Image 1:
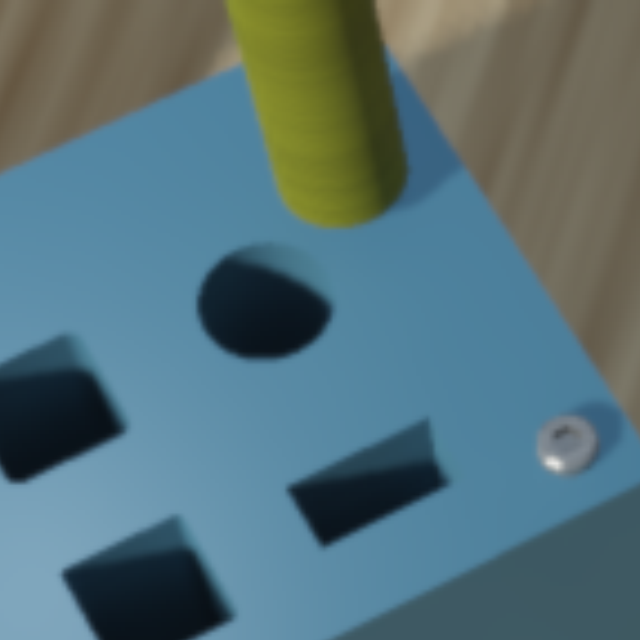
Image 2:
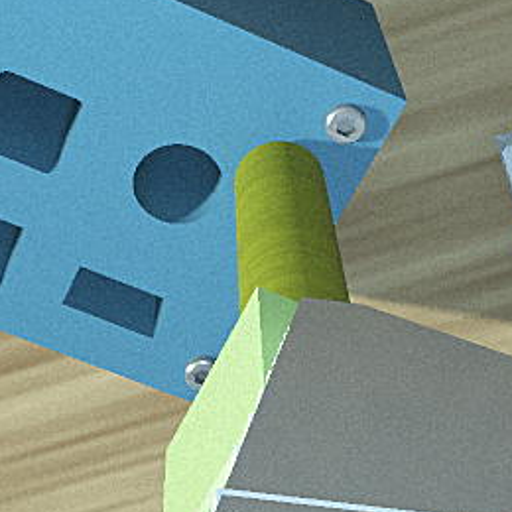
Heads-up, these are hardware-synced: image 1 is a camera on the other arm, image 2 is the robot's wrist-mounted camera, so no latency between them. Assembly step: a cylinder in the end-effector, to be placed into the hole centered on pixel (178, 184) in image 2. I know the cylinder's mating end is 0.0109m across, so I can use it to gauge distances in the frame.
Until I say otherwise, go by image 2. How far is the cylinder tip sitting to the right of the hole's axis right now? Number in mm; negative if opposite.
12

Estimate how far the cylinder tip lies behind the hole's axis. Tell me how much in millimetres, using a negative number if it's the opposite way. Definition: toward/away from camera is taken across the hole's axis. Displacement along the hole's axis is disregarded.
-1

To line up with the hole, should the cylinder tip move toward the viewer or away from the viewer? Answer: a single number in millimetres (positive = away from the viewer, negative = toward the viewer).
1

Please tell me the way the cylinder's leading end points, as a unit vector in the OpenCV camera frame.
[0.00, -0.36, 0.93]

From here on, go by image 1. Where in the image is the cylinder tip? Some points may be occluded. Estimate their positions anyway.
[344, 184]

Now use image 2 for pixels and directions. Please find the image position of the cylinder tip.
[278, 177]

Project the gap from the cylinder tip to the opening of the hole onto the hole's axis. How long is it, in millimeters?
1 mm

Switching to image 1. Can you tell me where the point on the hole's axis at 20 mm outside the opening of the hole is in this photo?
[223, 140]

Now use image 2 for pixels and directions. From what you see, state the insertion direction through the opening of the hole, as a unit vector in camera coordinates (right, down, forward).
[0.01, -0.40, 0.92]

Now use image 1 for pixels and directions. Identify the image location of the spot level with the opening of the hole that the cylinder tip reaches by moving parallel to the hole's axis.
[345, 188]

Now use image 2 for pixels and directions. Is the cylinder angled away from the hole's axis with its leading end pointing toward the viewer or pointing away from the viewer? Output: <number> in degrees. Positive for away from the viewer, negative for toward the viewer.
2

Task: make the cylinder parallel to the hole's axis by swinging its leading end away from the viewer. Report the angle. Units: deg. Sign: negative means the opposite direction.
-2

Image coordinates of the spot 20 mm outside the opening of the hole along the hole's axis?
[172, 275]

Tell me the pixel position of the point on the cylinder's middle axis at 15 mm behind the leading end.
[286, 237]

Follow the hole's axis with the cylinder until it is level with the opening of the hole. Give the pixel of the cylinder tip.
[278, 175]

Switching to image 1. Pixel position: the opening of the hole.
[265, 301]
